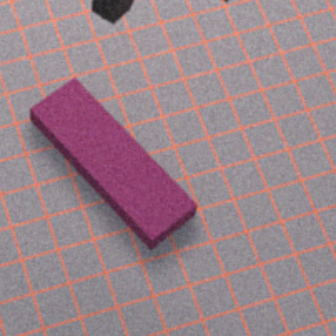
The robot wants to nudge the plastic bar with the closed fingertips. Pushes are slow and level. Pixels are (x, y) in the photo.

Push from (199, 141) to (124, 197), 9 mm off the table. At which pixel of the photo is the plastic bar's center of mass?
(111, 161)

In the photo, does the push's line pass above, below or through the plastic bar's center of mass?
Below it

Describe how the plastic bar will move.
It slides, and turns clockwise by about 30° (seen from above).
